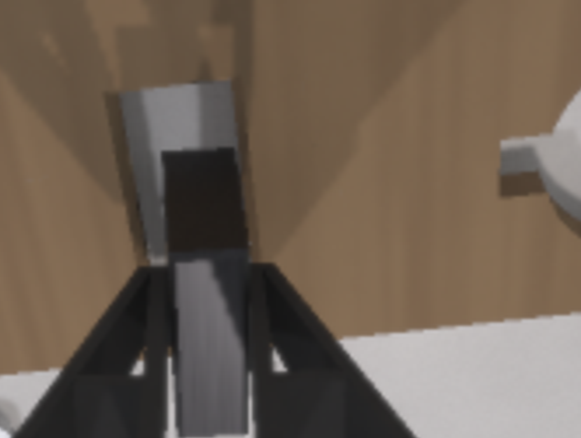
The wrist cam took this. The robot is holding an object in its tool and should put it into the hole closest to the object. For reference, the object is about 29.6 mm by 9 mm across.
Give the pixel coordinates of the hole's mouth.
[190, 205]
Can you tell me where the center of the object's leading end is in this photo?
[200, 240]
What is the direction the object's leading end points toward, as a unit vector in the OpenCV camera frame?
[-0.05, -0.64, 0.77]
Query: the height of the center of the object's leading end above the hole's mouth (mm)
2.0 mm
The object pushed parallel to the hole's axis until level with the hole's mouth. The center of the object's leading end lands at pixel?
[199, 231]
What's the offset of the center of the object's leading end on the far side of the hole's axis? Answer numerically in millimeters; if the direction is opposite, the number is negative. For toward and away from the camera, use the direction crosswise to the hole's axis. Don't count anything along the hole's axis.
4.3
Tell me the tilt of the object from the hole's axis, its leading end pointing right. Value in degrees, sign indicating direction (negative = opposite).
-1
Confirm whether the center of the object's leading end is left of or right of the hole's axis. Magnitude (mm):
Right, 1.0 mm
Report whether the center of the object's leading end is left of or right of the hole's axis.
Right
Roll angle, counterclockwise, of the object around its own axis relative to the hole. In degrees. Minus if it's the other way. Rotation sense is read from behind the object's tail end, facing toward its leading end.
-6
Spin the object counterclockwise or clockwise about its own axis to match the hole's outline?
Counterclockwise
